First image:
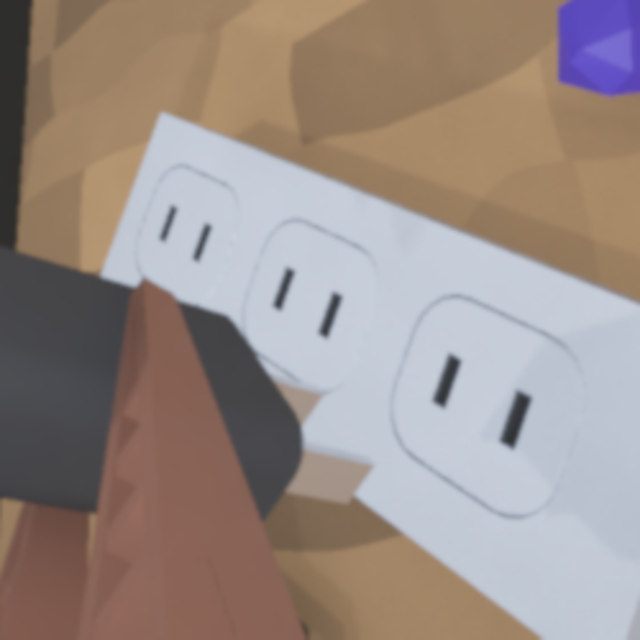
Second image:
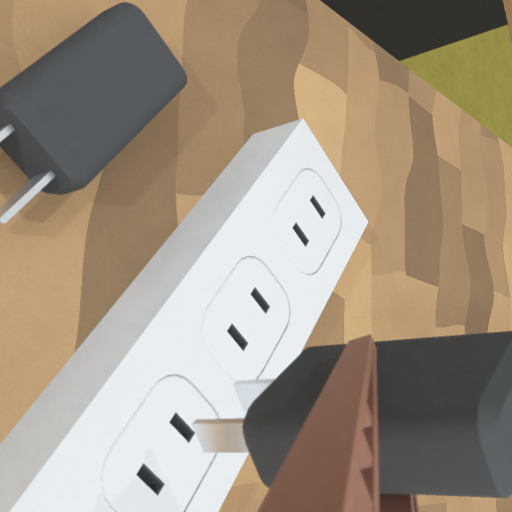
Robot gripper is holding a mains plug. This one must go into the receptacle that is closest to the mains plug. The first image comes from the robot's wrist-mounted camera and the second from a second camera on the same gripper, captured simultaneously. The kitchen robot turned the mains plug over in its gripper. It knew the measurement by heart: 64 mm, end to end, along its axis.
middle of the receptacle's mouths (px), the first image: (479, 399)
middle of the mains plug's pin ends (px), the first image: (334, 443)
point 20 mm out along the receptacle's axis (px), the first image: (382, 377)
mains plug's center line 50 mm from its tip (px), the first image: (8, 366)
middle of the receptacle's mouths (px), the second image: (167, 452)
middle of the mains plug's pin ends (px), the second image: (219, 415)
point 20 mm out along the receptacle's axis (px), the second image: (234, 451)
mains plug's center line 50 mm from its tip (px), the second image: (446, 409)
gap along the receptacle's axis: 23.1 mm
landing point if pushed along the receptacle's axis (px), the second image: (141, 419)
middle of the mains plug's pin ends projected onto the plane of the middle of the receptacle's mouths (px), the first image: (450, 464)
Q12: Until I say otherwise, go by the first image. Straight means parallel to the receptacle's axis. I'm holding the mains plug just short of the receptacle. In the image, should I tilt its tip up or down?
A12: Up
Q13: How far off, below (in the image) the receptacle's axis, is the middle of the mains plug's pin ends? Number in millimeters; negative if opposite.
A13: 9.3
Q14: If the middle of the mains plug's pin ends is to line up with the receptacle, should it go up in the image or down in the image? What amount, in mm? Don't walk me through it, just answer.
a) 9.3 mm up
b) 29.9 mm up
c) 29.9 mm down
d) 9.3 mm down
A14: a
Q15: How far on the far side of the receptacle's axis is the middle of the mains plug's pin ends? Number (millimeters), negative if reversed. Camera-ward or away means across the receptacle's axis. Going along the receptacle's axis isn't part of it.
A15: 3.8
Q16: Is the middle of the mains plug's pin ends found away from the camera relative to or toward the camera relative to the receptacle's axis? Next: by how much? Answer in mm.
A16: away, 3.8 mm
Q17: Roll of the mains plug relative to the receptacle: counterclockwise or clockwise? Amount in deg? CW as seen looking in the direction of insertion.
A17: clockwise, 17.7°
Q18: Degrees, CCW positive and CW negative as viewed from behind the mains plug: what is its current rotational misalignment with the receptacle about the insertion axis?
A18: -17.7°
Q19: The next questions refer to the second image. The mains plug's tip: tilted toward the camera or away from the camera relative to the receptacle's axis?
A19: toward
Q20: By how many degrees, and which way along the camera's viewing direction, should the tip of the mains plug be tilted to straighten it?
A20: 1.8° away from the camera
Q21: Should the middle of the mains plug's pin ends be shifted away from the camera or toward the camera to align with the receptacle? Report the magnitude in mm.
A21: away, 7.4 mm
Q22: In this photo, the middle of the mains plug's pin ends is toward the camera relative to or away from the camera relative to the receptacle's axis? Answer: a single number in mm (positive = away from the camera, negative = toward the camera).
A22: -7.4
